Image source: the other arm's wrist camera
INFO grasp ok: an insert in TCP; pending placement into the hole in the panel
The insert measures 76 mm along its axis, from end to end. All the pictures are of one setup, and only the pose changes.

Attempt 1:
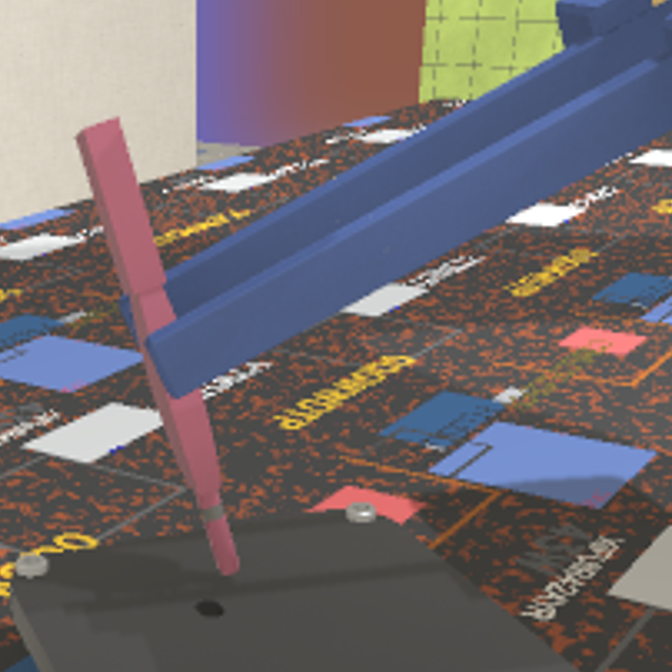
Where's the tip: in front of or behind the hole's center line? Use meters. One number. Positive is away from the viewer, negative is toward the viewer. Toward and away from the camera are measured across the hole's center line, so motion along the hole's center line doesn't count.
+0.0112
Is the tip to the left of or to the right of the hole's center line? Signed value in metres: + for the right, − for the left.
+0.0036
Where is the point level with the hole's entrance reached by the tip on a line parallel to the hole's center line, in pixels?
[230, 580]

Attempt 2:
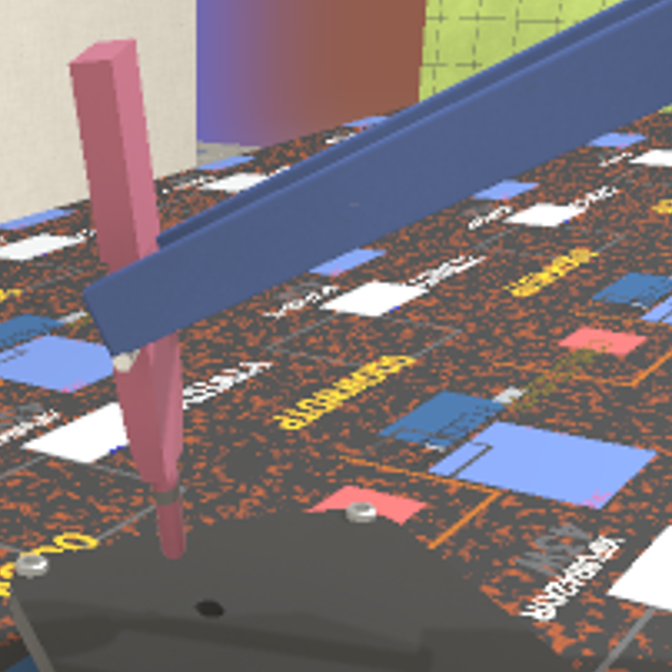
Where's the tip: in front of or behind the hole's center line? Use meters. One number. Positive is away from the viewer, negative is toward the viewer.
-0.0021
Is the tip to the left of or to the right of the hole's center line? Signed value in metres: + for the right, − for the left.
-0.0058
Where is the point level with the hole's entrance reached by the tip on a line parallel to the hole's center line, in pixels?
[176, 614]

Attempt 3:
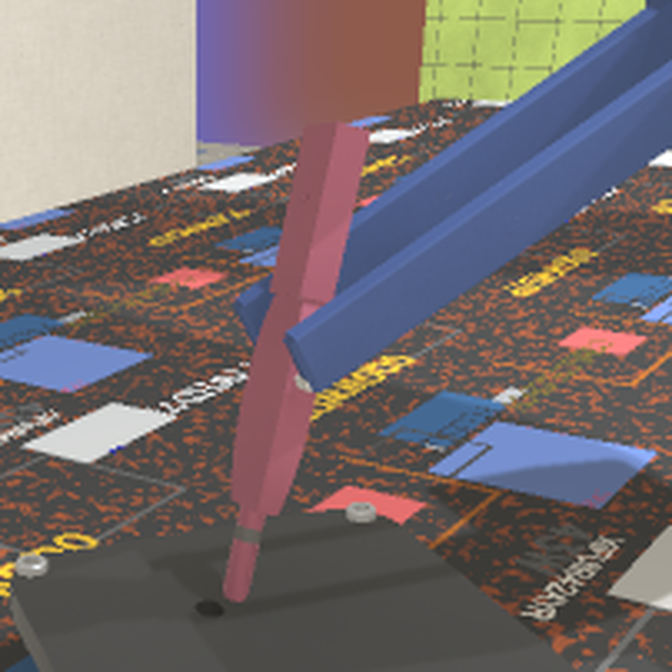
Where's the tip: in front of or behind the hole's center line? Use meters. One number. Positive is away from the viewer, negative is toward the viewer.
+0.0018
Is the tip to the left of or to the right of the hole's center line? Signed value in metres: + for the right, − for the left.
+0.0042
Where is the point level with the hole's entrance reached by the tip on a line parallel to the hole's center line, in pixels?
[233, 604]

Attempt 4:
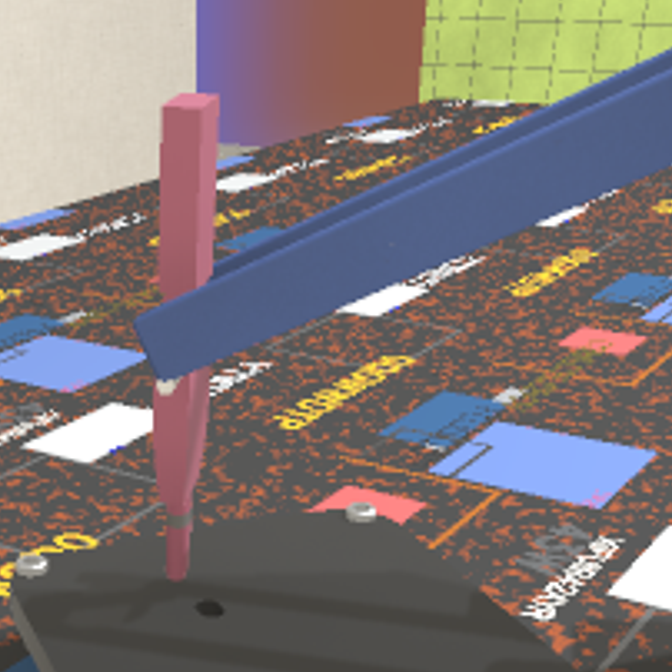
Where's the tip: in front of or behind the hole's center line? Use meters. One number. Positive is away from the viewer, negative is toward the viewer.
+0.0063
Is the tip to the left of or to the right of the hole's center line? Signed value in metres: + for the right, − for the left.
-0.0057
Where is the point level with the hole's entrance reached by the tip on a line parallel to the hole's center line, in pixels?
[177, 592]

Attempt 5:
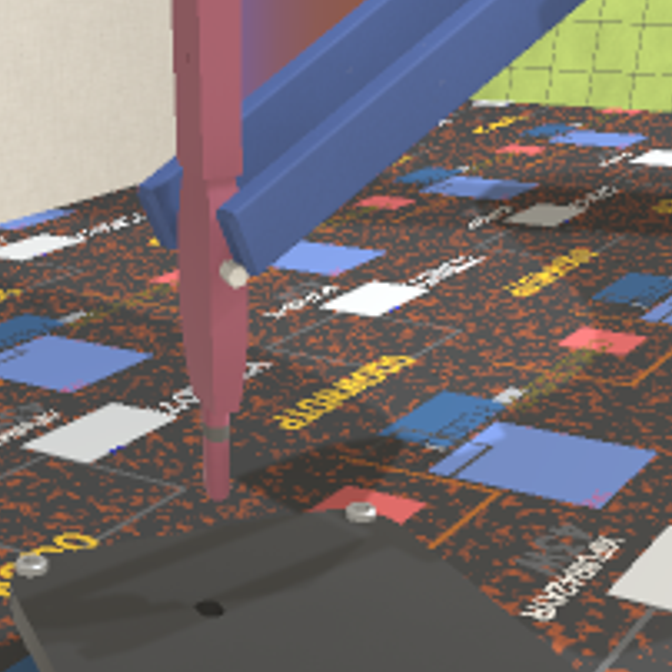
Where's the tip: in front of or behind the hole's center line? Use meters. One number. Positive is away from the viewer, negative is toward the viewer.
+0.0019
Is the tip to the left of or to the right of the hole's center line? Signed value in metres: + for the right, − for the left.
+0.0012
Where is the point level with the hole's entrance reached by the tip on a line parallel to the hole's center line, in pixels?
[216, 603]
